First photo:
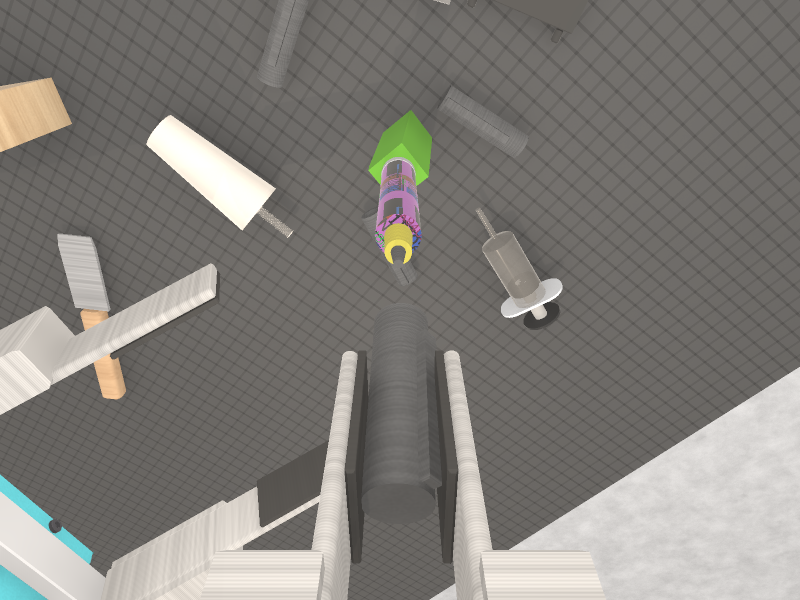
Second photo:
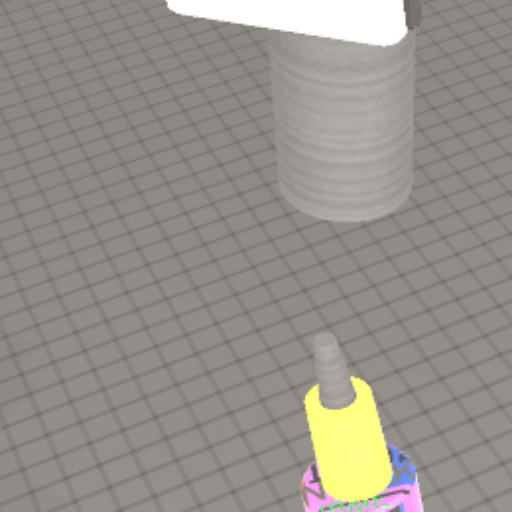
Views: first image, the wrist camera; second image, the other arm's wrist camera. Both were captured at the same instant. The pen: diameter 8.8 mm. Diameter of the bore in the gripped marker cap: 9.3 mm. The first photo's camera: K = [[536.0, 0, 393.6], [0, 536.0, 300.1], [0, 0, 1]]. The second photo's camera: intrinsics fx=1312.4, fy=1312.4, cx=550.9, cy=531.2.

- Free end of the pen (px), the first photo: [398, 264]
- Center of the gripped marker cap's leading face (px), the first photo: [401, 322]
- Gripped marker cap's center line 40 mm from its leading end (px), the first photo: [398, 461]
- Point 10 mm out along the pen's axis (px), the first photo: [398, 279]
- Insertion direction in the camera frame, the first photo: [0.01, -0.46, 0.89]
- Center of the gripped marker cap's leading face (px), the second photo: [345, 183]
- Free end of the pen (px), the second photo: [324, 339]
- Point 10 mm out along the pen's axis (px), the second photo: [305, 265]
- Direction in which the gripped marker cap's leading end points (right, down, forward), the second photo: [-0.10, 0.63, 0.77]
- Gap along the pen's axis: 20.7 mm
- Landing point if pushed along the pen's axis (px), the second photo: [379, 347]
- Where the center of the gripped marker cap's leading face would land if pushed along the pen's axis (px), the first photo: [400, 286]

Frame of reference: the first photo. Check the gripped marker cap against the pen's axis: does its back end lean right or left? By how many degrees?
Left, 1 deg

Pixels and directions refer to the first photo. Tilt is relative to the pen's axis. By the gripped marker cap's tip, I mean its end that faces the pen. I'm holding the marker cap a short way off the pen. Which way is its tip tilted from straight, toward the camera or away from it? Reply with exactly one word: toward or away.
toward

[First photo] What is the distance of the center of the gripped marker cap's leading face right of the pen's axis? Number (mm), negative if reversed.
0.7

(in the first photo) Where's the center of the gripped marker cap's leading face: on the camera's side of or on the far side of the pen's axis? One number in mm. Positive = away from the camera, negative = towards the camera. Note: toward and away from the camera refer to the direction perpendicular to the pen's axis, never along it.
6.8

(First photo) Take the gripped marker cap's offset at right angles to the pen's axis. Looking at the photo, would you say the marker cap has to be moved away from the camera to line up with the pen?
No

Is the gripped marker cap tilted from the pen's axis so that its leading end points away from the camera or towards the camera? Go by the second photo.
Away
